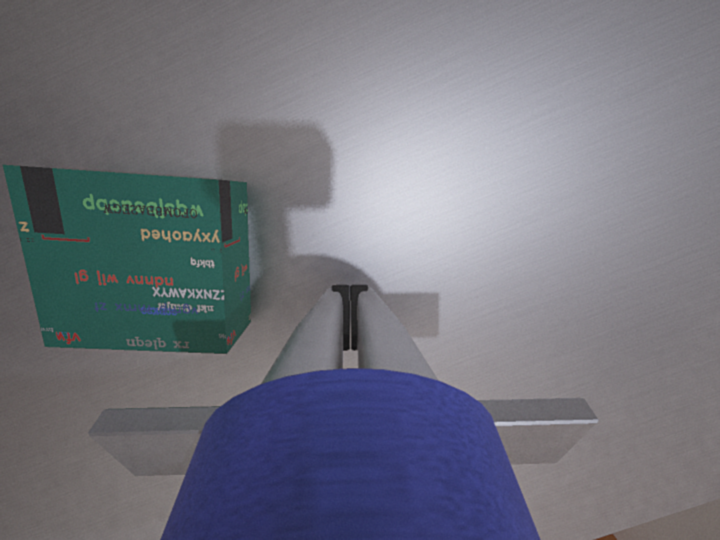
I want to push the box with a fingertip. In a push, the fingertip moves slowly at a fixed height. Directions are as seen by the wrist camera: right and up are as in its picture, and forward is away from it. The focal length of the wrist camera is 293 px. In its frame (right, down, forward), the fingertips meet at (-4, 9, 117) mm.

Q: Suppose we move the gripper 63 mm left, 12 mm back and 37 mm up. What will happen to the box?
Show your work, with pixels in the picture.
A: The push goes from (349, 292) to (172, 191).
In the picture, it goes mostly left.
The center of mass is at (152, 259). Projected to the push's height, it's at (134, 265).
The push's line passes above the center of mass.
Pushing left, above the center of mass, turns it counterclockwise.
Answer: It slides, and turns counterclockwise by about 30° (seen from above).
